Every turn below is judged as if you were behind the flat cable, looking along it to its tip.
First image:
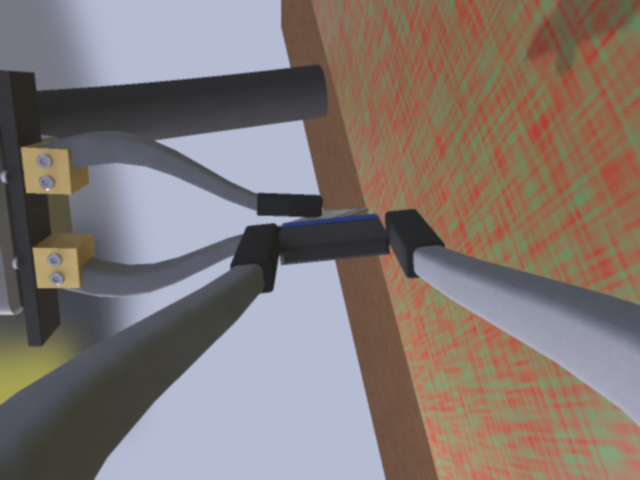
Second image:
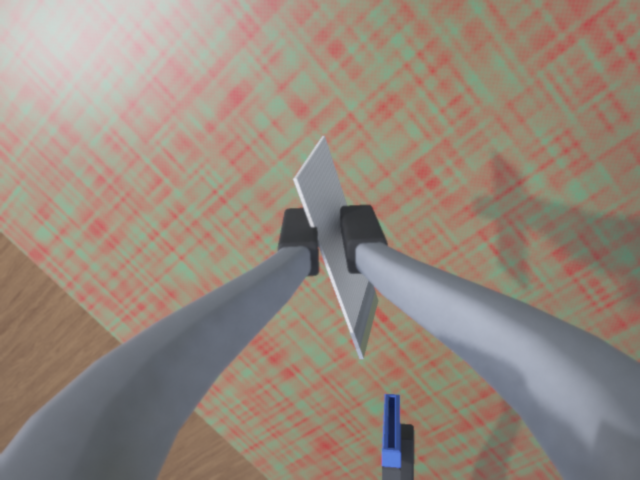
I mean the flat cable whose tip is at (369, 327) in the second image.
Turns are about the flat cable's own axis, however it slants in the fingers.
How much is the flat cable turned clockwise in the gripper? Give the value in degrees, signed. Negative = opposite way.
17

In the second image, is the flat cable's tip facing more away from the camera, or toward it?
away
